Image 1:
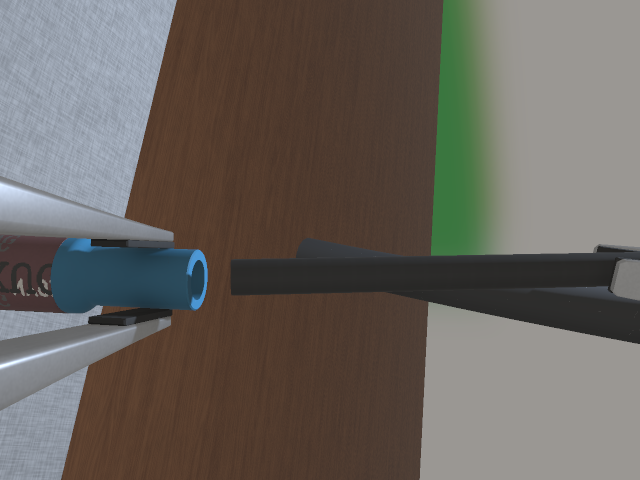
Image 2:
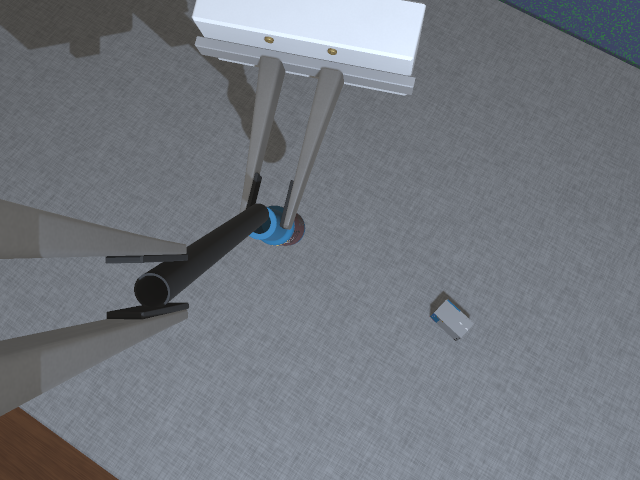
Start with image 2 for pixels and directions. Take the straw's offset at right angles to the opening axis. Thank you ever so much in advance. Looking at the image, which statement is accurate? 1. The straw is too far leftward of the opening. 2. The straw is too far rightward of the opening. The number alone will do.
2
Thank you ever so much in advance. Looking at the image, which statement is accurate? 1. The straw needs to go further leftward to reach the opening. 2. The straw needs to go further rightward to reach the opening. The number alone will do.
1
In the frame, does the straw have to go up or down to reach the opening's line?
It has to go down in the frame.
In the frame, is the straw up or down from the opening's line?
It's up from the line in the frame.
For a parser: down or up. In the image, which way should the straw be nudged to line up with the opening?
down
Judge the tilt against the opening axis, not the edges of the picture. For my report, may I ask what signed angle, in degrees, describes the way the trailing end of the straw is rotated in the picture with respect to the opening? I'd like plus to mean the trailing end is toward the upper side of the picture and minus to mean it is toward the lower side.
-13.1°
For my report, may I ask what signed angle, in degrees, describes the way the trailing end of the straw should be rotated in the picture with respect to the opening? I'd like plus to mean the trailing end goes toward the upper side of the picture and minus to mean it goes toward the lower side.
+13.1°
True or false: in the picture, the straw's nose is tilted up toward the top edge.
True
